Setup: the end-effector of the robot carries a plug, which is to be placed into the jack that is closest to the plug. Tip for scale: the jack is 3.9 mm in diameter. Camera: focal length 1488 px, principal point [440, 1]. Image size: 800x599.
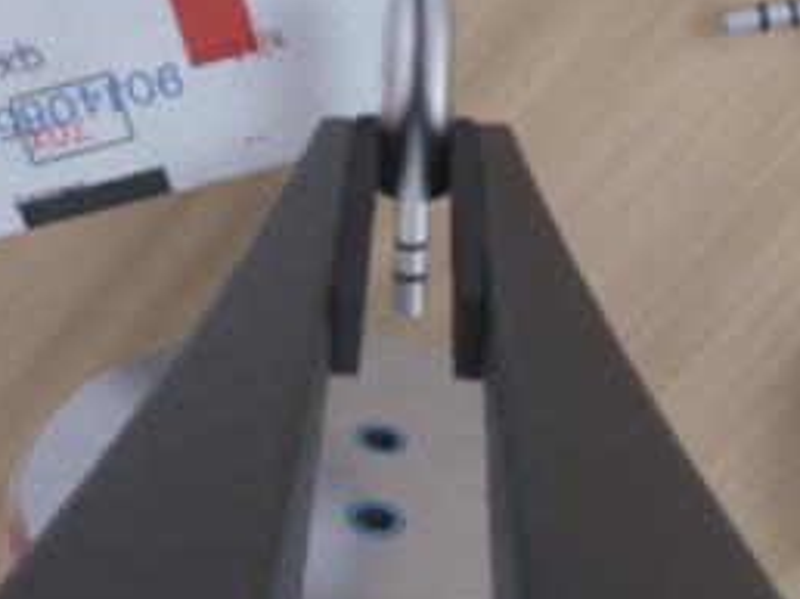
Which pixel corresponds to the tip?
[408, 313]

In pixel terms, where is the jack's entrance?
[380, 439]

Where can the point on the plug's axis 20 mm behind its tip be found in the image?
[415, 132]

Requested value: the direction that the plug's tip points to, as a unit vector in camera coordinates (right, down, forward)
[-0.04, 0.96, 0.27]

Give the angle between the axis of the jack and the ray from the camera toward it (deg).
58

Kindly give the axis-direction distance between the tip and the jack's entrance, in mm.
14.4

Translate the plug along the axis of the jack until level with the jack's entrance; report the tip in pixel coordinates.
[387, 434]

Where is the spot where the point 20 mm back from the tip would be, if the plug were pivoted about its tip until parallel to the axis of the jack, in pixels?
[439, 134]

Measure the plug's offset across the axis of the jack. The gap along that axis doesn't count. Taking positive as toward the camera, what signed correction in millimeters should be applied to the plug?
+1.2 mm

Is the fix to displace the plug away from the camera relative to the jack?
No

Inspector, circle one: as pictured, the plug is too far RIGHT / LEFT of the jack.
Right
